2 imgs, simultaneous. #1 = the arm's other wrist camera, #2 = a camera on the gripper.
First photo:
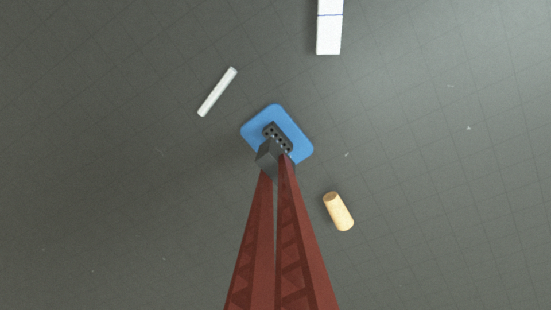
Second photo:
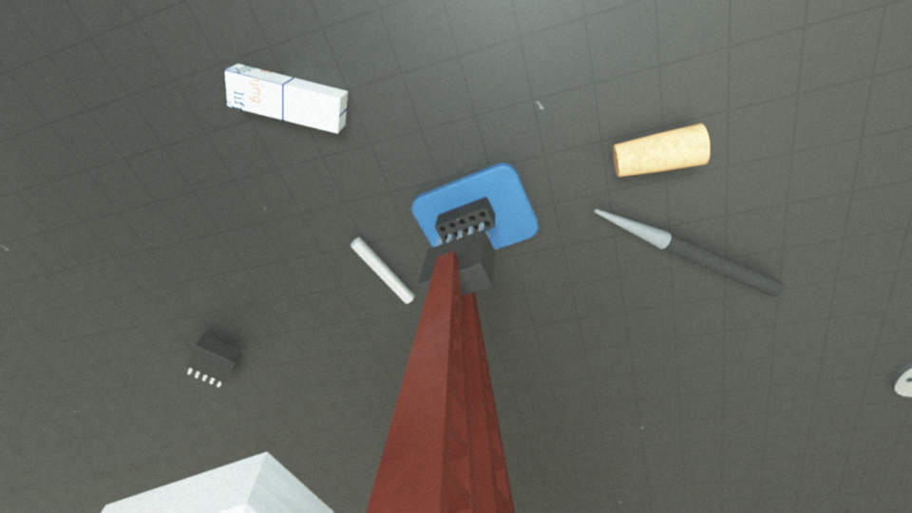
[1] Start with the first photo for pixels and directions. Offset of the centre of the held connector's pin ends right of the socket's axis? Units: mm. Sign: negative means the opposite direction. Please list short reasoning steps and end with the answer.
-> Tip at [278, 148], socket at [277, 141]
Gap along the axis ≈ 11.2 mm
Pushed straight in, it lands at [279, 141]
Its miss has a component of 1.9 px right
Scale that way ≈ 1.3 px/mm
Offset = 1.9 / 1.3 = 1.5 mm
Final answer: 1.5
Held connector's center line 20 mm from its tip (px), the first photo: [276, 160]
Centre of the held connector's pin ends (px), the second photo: [463, 237]
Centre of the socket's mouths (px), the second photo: [464, 226]
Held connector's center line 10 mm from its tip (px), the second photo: [460, 249]
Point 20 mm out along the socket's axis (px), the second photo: [460, 250]
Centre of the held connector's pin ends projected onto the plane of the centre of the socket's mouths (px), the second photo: [465, 224]
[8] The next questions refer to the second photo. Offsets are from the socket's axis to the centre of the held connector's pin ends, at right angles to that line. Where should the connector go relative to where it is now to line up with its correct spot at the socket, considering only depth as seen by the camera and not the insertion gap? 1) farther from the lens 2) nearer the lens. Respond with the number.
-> 1
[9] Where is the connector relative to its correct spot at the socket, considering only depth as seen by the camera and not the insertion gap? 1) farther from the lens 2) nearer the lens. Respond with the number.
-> 2
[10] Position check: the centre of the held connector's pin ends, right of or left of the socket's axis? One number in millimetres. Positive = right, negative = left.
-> 0.1
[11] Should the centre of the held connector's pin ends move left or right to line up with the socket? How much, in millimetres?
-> Left, 0.1 mm
